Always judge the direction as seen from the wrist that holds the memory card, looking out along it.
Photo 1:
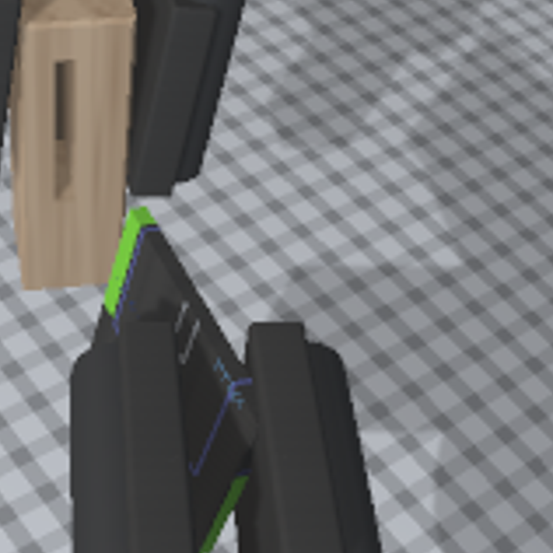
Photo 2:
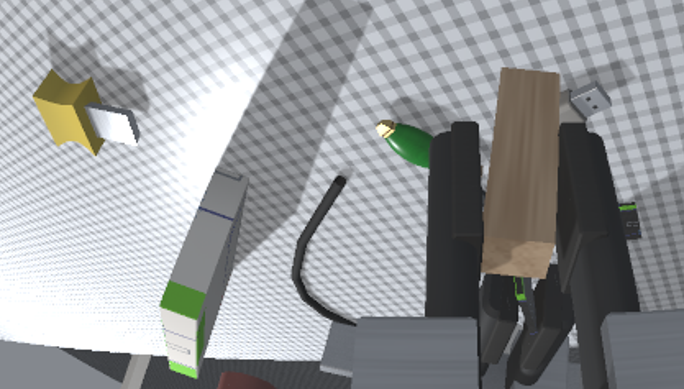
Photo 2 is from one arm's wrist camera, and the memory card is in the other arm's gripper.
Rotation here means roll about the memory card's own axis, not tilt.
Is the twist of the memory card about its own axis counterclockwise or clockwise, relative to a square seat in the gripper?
clockwise
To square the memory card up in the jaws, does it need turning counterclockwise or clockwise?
counterclockwise
